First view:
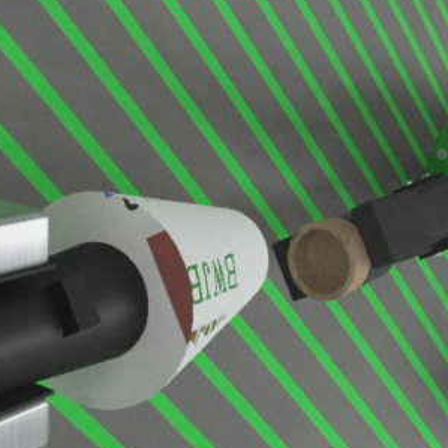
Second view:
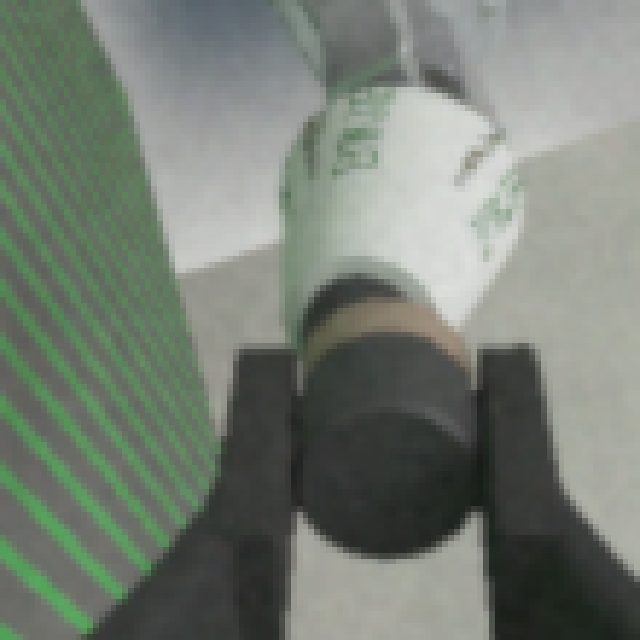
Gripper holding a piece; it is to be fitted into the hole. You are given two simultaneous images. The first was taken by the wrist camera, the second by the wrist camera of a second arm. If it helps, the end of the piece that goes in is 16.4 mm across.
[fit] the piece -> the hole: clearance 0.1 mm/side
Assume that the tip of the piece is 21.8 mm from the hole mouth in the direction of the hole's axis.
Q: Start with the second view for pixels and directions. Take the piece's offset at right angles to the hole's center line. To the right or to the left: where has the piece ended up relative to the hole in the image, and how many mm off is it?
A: To the left, 4 mm
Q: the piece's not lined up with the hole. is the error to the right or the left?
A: to the left
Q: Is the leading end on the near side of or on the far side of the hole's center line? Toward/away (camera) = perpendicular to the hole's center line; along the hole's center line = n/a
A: Far side
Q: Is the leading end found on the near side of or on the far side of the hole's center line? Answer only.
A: Far side
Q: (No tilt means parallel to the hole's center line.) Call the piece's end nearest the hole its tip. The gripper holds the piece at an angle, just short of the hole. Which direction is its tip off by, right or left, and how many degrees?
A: Left, 8 degrees
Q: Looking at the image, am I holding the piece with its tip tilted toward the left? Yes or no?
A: Yes
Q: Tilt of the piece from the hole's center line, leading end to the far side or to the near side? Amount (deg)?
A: Far side, 2°
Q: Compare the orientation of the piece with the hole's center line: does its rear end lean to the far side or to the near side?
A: Near side
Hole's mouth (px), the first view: (320, 262)
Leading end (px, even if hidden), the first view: (240, 251)
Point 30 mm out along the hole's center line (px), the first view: (245, 292)
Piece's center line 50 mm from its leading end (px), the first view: (85, 305)
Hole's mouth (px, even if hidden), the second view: (386, 374)
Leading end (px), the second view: (354, 353)
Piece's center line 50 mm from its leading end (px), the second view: (402, 194)
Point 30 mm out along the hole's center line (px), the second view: (385, 263)
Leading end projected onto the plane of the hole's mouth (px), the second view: (352, 440)
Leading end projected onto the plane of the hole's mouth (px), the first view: (294, 234)
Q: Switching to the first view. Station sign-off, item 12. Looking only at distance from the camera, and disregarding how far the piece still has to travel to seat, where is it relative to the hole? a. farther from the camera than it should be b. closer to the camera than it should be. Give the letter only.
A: a
